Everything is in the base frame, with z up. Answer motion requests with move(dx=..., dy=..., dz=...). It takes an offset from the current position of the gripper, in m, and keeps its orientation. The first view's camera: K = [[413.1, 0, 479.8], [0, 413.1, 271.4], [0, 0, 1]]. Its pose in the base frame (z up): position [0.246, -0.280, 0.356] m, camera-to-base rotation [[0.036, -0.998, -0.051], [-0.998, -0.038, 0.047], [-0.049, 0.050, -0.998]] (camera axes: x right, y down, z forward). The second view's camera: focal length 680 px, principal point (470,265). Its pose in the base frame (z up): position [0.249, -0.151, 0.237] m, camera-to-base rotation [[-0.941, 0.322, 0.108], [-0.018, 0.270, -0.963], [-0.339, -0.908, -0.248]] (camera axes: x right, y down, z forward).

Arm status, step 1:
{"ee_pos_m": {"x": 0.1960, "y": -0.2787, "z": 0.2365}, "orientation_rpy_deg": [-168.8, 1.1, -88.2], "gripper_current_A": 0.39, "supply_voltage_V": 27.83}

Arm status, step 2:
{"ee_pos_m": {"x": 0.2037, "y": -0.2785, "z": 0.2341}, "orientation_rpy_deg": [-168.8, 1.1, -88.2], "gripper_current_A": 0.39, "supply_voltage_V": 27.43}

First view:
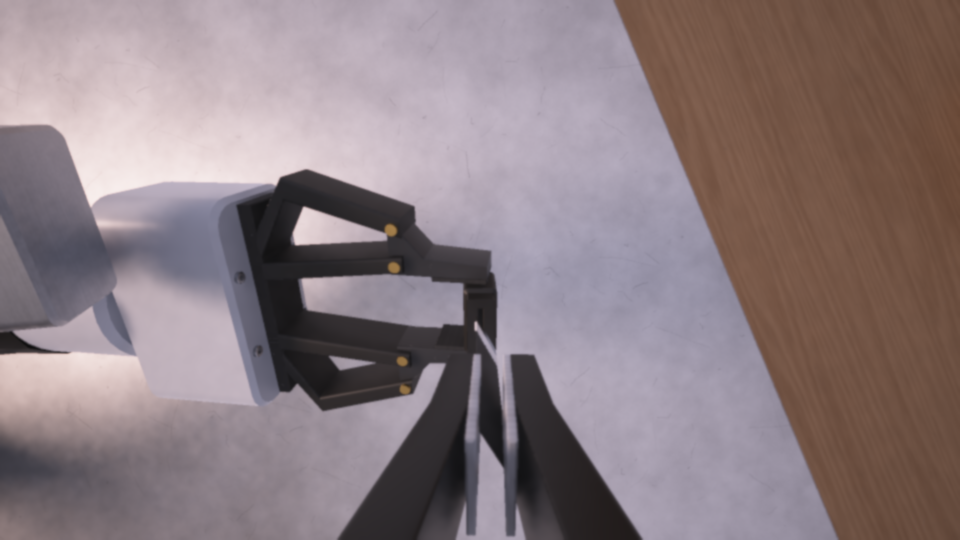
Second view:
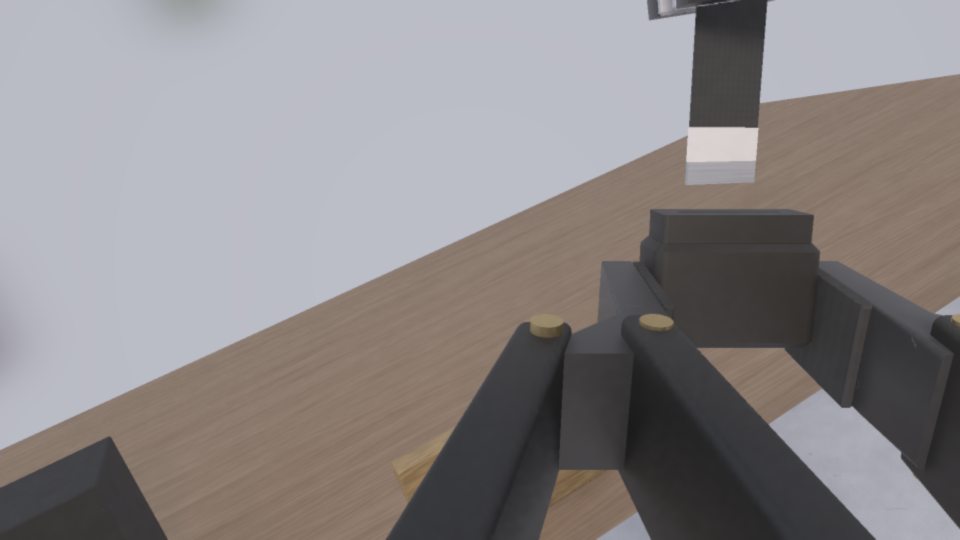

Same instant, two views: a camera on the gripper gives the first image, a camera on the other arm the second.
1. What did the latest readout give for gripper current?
0.39 A
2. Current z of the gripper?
0.2341
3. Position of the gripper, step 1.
{"x": 0.1960, "y": -0.2787, "z": 0.2365}
